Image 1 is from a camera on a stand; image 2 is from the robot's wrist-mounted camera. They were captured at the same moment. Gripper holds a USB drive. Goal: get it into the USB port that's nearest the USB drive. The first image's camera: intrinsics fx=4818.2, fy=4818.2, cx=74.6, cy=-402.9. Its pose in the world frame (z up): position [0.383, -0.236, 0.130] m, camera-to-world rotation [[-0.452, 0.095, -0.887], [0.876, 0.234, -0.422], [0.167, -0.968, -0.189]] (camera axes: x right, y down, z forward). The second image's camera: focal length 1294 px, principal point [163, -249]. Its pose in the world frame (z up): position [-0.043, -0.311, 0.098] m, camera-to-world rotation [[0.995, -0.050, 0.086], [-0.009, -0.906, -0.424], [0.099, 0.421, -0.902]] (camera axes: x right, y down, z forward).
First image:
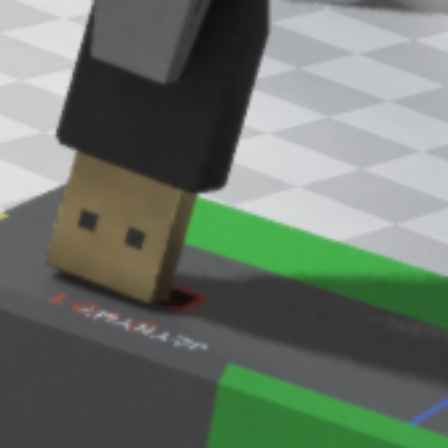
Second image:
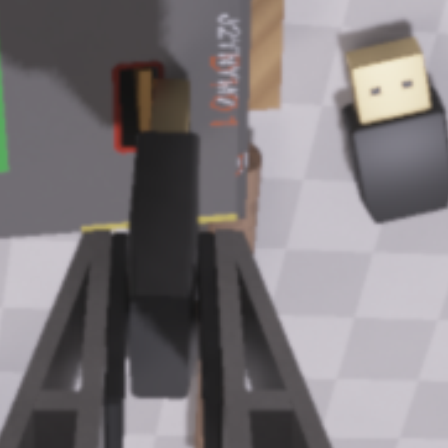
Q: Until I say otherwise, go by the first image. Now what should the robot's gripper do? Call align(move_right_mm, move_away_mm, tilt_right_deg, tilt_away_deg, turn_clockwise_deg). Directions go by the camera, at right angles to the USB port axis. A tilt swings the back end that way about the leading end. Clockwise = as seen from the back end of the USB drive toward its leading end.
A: align(2.9, 3.0, -6, -6, -1)
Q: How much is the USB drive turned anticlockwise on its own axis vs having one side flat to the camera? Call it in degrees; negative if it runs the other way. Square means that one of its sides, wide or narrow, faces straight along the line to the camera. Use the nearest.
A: -23
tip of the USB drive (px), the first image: [105, 282]
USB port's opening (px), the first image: [135, 285]
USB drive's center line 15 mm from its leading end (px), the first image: [146, 137]
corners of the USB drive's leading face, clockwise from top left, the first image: [43, 264], [63, 260], [168, 301], [149, 305]
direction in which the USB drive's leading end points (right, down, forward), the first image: [-0.27, 0.96, 0.08]
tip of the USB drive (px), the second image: [171, 118]
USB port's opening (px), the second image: [139, 107]
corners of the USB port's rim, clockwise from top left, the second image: [118, 68], [158, 65], [159, 145], [120, 148]
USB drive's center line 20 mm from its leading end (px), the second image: [165, 239]
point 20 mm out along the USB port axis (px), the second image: [154, 232]
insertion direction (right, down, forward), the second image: [-0.10, -0.42, 0.90]
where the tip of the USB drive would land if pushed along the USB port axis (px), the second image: [171, 114]
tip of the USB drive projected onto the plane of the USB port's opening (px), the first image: [104, 289]
